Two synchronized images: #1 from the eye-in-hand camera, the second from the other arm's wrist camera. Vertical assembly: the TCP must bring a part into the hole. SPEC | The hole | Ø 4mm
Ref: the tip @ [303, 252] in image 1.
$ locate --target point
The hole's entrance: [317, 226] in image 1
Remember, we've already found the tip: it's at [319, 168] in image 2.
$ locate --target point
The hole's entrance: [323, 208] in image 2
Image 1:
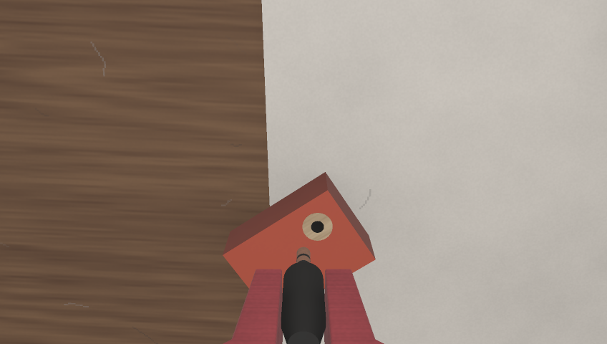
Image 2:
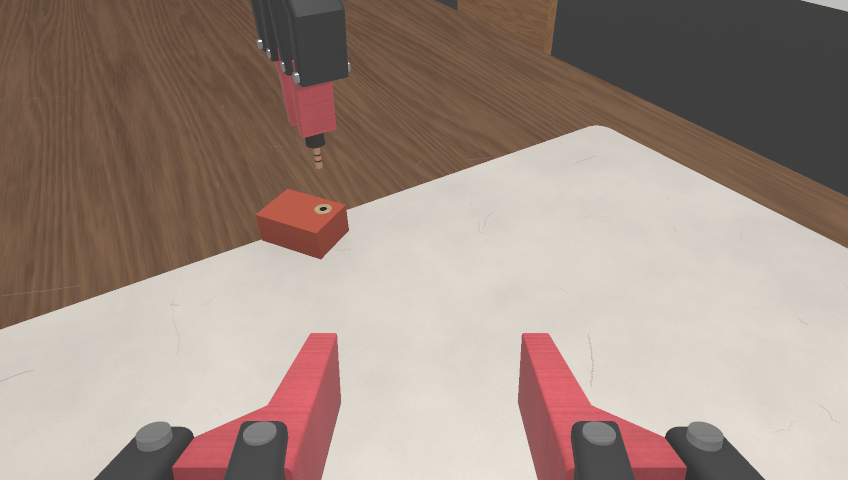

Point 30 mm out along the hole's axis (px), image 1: [320, 276]
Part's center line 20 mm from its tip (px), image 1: [303, 293]
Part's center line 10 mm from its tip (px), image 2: [316, 150]
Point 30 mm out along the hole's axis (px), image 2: [315, 159]
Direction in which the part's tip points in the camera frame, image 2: [0.01, 0.79, 0.61]
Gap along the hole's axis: 22.3 mm
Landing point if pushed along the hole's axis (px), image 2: [325, 203]
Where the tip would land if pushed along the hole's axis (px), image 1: [303, 218]

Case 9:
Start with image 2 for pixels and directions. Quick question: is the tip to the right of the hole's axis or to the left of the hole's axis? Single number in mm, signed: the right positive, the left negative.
+1.4

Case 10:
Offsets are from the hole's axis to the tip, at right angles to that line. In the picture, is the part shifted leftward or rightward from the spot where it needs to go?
It's shifted rightward.

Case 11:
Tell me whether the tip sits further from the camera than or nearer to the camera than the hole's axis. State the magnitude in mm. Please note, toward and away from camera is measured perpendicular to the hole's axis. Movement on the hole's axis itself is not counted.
4.9 mm further

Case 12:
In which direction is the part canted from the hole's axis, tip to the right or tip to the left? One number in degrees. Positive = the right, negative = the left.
0

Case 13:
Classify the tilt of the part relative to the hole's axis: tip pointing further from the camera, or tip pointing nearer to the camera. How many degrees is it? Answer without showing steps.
0°

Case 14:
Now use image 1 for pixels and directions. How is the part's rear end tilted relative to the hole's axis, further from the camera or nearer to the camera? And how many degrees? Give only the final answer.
0°
